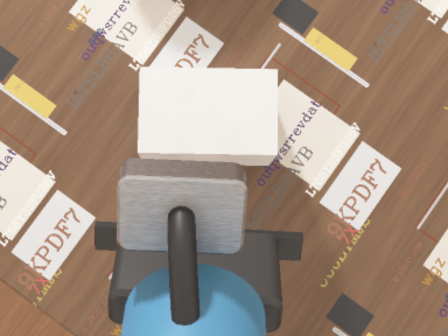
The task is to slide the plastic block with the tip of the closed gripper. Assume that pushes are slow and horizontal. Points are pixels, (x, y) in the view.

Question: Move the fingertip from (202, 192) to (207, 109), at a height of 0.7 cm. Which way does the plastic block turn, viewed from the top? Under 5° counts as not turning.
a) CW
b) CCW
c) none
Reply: c
